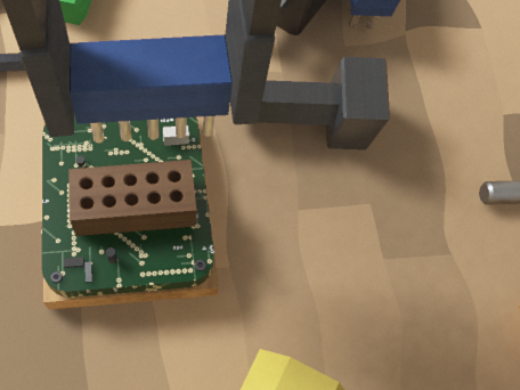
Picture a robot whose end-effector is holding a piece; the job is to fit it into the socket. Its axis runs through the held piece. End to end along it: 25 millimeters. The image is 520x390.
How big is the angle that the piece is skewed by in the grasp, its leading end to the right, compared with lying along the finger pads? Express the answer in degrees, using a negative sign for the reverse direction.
-1
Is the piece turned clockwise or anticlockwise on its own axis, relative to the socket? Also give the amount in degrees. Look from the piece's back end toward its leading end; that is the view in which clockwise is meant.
Clockwise, 1 deg
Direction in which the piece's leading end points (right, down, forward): [0.01, 0.45, 0.89]
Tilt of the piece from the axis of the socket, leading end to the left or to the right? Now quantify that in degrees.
Left, 1 deg
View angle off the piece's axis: 39 deg
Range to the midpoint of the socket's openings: 20.9 cm
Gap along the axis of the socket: 39.2 mm
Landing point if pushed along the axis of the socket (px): (157, 188)
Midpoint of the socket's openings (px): (131, 189)
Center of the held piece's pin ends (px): (152, 124)
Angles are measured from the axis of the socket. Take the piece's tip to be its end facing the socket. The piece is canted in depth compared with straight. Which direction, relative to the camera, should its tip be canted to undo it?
Away from the camera
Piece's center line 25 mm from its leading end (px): (149, 62)
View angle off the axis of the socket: 29 deg
